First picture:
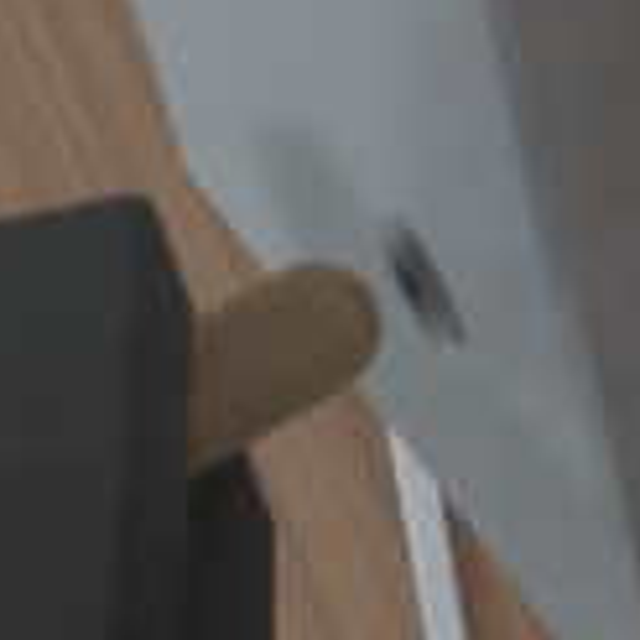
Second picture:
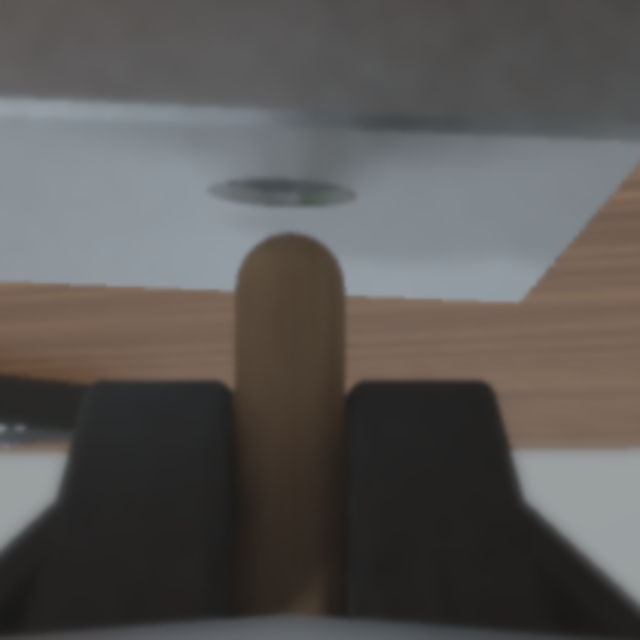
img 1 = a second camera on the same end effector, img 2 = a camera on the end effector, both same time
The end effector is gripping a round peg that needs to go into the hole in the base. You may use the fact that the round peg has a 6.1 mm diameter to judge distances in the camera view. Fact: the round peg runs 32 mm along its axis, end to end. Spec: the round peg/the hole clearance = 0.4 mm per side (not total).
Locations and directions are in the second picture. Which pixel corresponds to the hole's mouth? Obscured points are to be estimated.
(282, 193)

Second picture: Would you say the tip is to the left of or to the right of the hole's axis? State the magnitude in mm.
Right, 0.5 mm

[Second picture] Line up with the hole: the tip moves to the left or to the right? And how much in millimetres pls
Left, 0.5 mm

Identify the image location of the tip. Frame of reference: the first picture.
(370, 295)

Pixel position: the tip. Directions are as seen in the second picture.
(290, 234)

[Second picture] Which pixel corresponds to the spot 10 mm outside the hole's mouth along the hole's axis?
(274, 376)

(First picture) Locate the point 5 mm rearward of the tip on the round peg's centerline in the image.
(278, 349)

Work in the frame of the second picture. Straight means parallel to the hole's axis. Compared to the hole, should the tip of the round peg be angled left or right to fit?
Right.

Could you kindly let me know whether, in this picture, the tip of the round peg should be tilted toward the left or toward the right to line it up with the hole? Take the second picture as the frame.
The tip should be tilted toward the right.

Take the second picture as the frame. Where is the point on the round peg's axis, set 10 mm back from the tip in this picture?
(290, 415)

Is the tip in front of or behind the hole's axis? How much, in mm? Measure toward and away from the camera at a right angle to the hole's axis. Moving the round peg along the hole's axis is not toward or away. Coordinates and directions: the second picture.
Behind, 1.8 mm

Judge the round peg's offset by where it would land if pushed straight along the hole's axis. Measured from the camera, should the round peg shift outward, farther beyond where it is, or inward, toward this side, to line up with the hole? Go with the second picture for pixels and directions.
Inward

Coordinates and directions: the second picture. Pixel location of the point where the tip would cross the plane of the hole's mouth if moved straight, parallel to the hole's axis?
(291, 200)

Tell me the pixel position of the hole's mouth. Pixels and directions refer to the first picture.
(422, 287)

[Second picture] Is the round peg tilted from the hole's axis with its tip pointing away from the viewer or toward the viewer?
Away

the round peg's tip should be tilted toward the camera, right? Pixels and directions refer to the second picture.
yes

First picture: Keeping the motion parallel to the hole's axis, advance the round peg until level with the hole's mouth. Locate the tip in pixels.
(407, 276)

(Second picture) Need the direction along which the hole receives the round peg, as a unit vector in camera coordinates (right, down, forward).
[0.04, -0.95, 0.31]

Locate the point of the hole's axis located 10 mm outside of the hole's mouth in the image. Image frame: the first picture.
(229, 384)

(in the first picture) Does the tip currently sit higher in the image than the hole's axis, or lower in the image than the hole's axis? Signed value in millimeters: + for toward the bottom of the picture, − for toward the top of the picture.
-0.8
